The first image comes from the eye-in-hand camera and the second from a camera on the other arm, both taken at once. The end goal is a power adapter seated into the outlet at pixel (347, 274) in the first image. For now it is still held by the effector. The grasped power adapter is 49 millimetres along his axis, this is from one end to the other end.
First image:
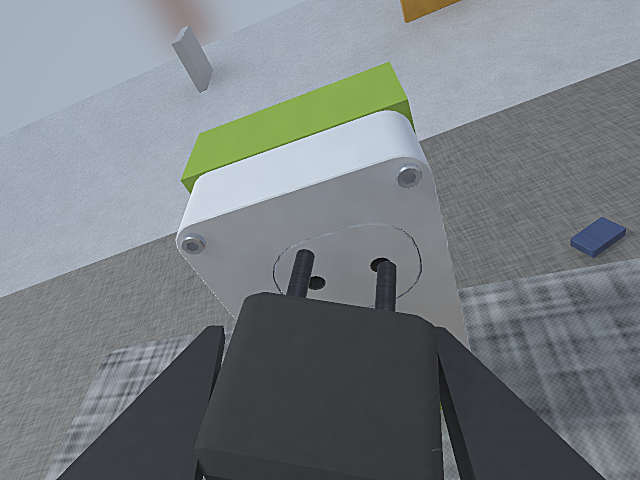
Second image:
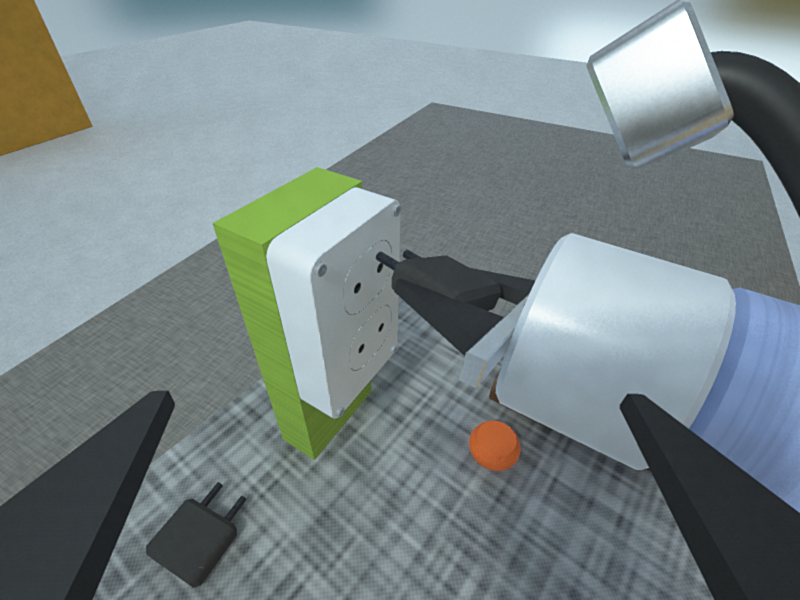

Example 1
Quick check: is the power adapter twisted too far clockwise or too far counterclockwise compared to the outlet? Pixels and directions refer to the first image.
clockwise

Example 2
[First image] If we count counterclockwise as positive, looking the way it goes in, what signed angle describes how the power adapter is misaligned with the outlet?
-23°

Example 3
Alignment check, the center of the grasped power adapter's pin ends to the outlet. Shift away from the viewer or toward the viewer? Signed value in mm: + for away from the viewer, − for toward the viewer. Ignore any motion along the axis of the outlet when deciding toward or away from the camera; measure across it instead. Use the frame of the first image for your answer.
16.2

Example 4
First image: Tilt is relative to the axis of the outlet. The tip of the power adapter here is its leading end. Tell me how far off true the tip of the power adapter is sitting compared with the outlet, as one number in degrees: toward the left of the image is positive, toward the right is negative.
-11°

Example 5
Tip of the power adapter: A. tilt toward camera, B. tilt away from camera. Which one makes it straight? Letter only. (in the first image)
B

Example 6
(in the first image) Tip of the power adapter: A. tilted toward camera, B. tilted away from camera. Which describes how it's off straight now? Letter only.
A
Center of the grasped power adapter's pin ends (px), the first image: (346, 259)
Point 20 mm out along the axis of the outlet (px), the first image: (354, 334)
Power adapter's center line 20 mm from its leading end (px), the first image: (335, 335)
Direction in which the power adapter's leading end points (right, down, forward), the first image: [0.15, -0.71, 0.69]
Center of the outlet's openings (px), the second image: (369, 277)
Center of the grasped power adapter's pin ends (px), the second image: (392, 254)
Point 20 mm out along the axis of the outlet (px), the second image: (404, 292)
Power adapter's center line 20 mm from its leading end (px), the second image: (425, 273)
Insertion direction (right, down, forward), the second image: [-0.85, -0.37, 0.39]
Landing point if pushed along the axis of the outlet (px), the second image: (372, 246)
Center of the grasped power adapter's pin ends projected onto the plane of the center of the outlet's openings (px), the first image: (342, 230)
